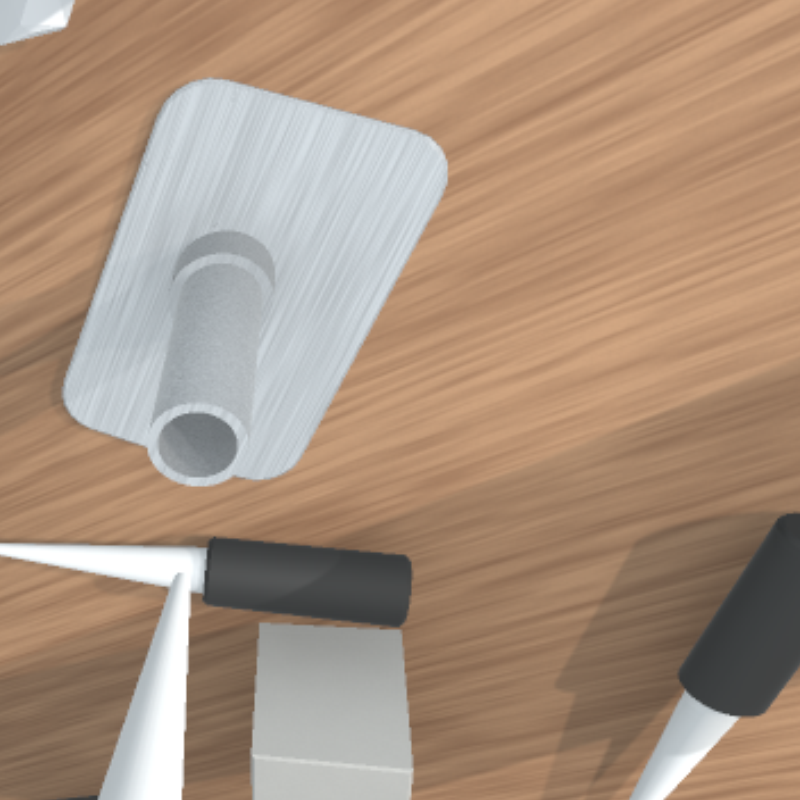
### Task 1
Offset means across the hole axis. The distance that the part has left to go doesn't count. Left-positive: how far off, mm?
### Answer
-0.8 mm
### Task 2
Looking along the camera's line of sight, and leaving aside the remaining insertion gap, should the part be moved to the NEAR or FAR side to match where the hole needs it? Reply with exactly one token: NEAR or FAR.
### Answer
FAR
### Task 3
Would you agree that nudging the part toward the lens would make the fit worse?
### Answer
Yes
